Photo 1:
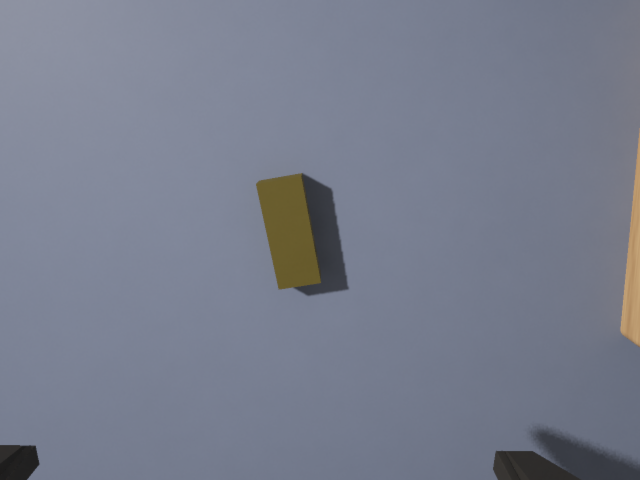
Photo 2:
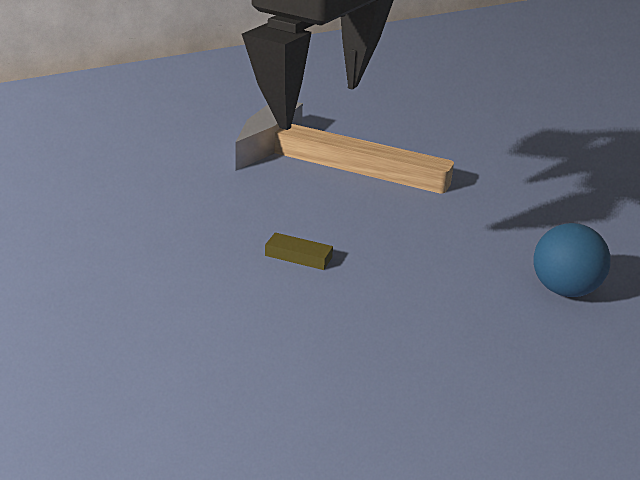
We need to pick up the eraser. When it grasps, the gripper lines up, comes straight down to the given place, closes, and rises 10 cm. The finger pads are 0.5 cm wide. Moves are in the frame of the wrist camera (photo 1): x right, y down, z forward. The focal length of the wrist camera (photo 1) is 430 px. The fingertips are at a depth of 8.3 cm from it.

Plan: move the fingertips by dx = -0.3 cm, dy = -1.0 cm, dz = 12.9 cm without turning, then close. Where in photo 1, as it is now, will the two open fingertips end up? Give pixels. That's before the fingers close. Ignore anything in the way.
(204, 302) and (382, 304)

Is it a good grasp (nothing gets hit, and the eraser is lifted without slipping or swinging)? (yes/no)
no
